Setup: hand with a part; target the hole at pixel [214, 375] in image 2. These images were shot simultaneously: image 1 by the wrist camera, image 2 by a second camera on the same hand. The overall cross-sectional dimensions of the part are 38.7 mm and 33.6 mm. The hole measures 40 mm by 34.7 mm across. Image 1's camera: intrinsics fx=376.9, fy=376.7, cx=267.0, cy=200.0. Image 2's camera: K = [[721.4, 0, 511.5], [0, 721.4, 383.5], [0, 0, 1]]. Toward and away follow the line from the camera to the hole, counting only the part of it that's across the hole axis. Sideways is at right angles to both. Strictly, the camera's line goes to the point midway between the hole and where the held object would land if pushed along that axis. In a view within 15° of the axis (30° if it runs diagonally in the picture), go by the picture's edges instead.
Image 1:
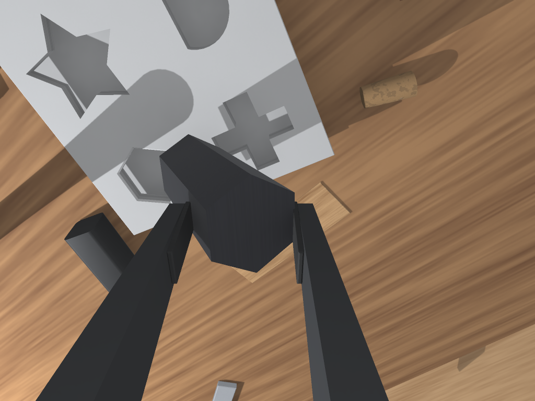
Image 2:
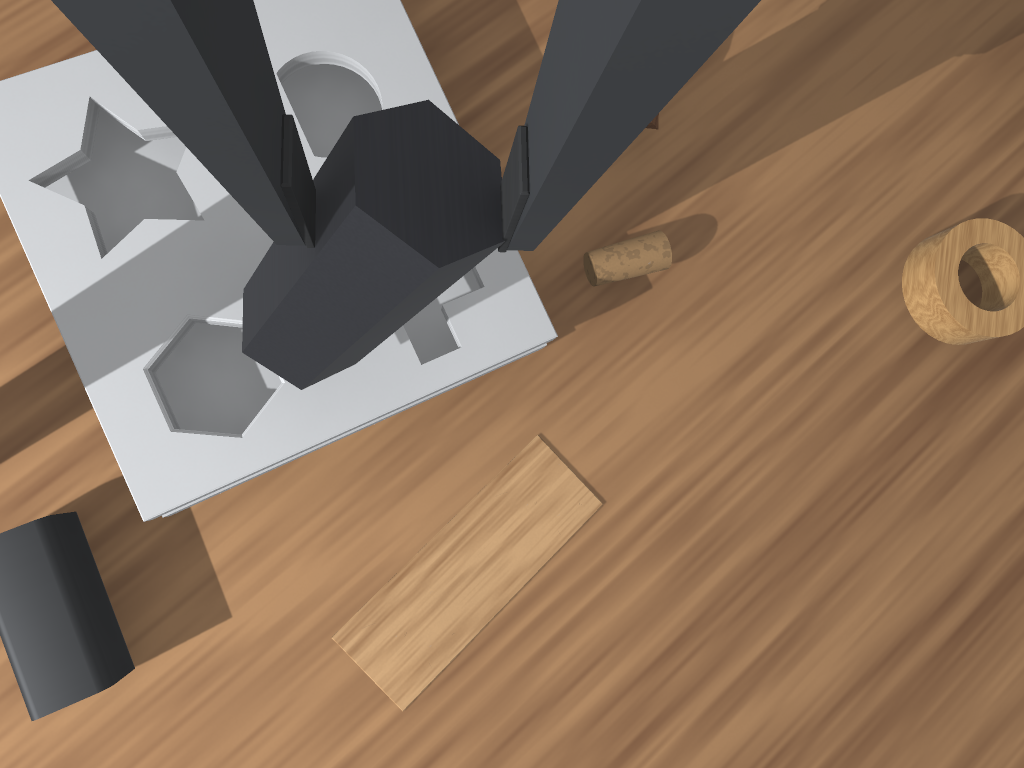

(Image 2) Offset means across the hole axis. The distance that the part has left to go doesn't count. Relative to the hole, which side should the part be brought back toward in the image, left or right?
Left
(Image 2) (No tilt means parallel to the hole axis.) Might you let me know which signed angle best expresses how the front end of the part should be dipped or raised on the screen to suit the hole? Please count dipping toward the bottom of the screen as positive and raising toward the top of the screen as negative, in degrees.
-11°
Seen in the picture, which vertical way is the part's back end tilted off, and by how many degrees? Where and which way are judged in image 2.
Up, 11°
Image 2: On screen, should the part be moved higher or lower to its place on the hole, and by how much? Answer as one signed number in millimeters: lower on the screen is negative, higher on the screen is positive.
-13.1 mm
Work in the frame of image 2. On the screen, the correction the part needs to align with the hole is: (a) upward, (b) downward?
(b) downward
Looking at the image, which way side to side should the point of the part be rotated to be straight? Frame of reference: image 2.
Right
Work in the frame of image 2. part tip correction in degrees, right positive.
24
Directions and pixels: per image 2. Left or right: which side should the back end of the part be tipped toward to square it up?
Left
